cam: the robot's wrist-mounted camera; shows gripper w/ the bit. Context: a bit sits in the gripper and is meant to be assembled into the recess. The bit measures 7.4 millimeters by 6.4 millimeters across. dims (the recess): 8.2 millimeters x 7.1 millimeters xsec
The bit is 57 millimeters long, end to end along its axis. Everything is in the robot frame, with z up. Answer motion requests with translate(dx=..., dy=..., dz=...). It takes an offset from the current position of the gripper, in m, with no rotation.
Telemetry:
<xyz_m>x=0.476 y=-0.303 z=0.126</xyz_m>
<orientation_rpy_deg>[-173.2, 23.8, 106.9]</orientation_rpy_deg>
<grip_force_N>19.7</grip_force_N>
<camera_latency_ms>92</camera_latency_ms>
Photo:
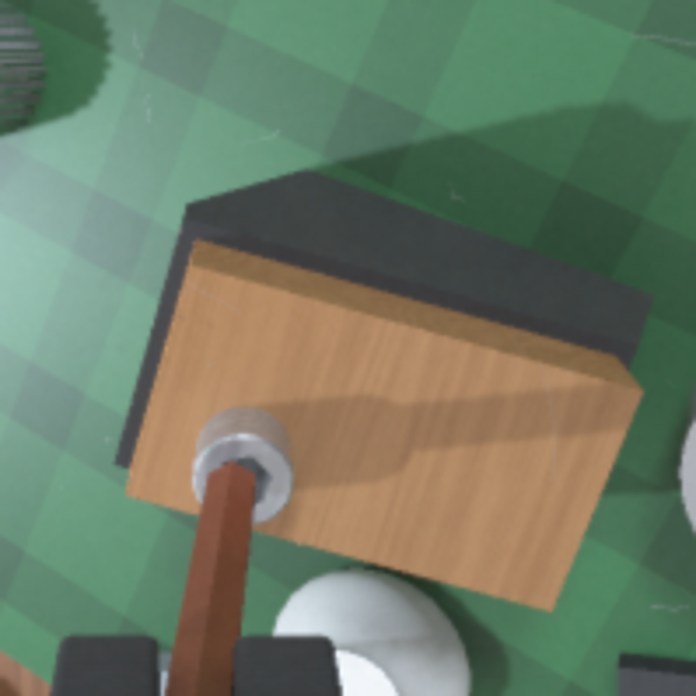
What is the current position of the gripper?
x=0.476 y=-0.303 z=0.126

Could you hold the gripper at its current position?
translate(dx=0.000, dy=0.000, dz=0.000)
